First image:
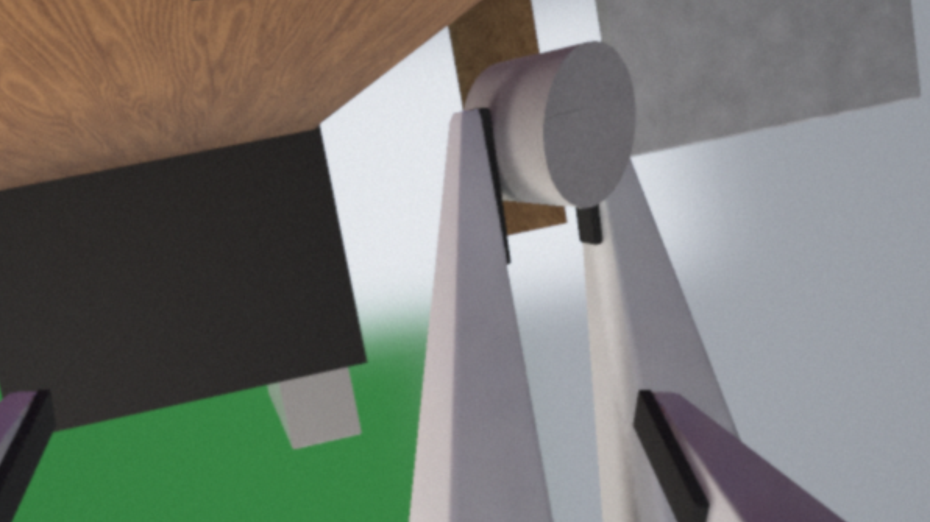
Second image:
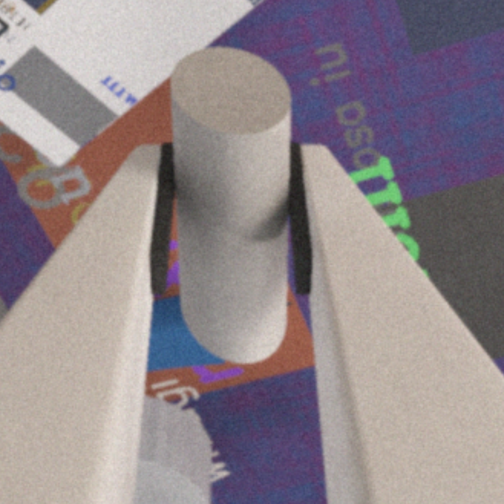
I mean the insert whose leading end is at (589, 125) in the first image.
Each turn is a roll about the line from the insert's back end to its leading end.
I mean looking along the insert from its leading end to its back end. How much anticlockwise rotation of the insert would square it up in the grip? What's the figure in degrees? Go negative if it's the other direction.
13

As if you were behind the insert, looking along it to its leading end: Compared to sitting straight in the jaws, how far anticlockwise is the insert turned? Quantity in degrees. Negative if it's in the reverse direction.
13

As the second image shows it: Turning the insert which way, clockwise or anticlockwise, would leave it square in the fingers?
clockwise

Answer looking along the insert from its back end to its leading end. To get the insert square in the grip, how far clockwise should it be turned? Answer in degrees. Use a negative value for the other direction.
13

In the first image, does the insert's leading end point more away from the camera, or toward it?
toward
